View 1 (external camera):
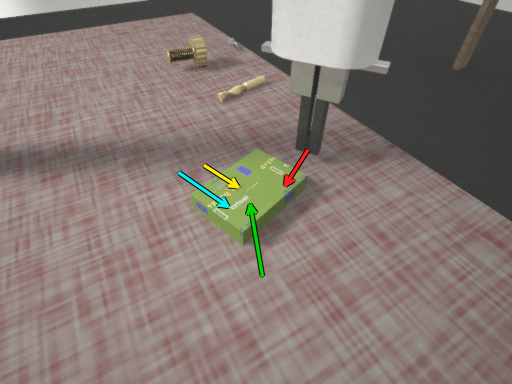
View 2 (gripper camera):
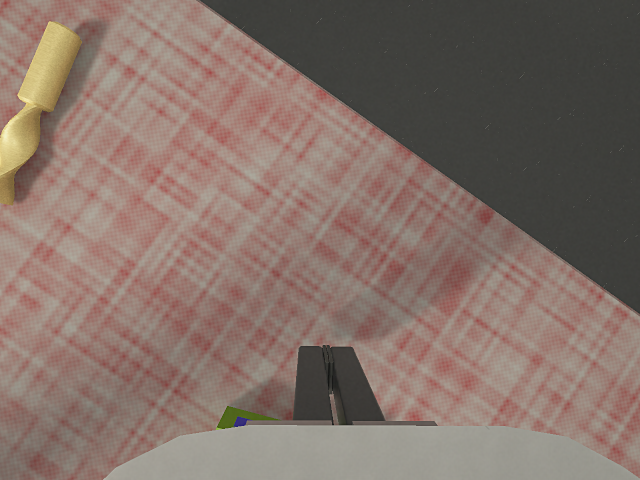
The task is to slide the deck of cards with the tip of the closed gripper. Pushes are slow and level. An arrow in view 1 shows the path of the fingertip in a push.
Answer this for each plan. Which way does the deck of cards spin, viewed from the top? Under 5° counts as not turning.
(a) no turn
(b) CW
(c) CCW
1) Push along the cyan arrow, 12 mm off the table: c
